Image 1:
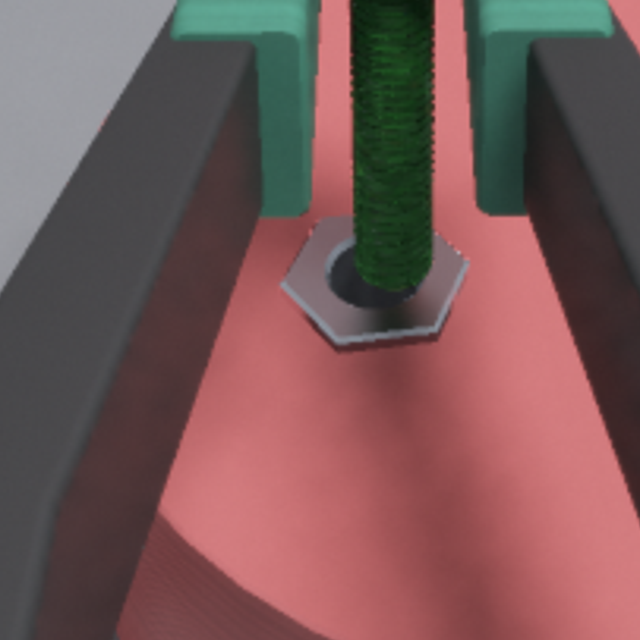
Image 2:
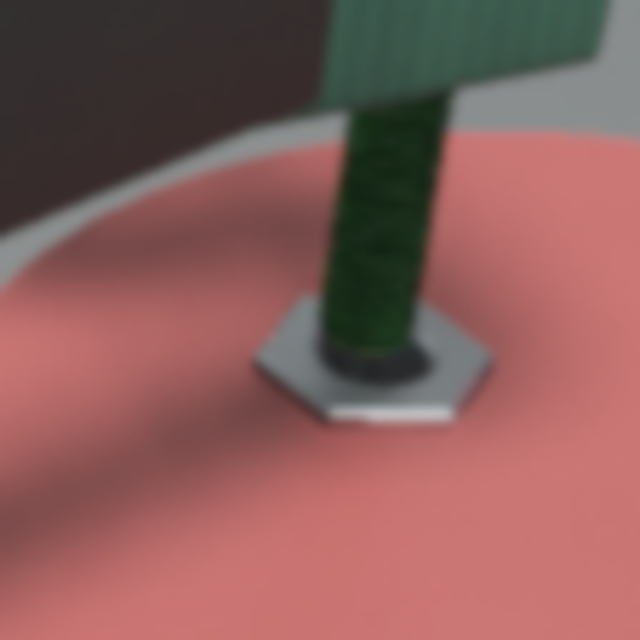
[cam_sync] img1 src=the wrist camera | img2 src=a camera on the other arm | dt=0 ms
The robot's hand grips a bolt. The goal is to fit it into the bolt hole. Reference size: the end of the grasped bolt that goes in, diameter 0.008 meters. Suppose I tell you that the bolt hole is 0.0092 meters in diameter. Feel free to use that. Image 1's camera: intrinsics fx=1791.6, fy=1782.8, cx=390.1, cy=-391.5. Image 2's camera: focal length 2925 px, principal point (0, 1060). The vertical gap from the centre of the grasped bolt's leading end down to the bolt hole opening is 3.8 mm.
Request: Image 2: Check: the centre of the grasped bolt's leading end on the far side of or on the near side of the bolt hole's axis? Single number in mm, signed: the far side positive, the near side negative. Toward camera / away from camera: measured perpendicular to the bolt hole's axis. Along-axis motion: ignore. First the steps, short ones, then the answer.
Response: Image 2: tip at (364, 328), bolt hole at (375, 351)
Image 1: tip at (393, 261), bolt hole at (375, 270)
Let g be the gap along the axis, d the offset away from image 2's camera, and s the offset to the right in image 2
s ≈ -1.1 mm
In image 2 it looks 1.6 mm out along the axis: 0.85 g + 0.52 d = 1.6
In image 1 it looks 1.8 mm across the axis (right is positive): -0.8 d + 0.6 s = 1.8
Solving: g = 3.8 mm, d = -3.1 mm
Answer: -3.1
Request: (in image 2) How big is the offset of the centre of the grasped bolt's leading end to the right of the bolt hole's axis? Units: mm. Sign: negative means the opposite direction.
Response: -1.1
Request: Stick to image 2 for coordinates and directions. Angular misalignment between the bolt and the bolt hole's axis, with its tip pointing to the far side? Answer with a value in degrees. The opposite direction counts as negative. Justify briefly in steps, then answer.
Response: Tip at (364, 328)
10 mm back along its center line: (383, 210)
If it were straight, that would be at (383, 210)
The difference has a component of 0.0 px to the near side
At about 6.79 px/mm, that's 0.0 / 6.79 = 0.0 mm
Its tail end leans asin(0.0 / 10) = 0° that way
Answer: 0
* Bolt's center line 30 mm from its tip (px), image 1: (392, 16)
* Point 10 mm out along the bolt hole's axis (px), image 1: (374, 194)
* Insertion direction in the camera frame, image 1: [0.01, 0.91, 0.42]
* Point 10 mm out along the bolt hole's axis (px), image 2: (394, 237)
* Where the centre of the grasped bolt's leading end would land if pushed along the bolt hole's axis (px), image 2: (358, 370)
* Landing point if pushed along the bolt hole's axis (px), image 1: (394, 290)
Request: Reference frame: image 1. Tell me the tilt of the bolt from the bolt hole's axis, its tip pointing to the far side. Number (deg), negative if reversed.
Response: 0
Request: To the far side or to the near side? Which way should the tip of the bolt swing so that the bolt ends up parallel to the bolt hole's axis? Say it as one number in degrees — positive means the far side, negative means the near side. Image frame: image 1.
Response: 0
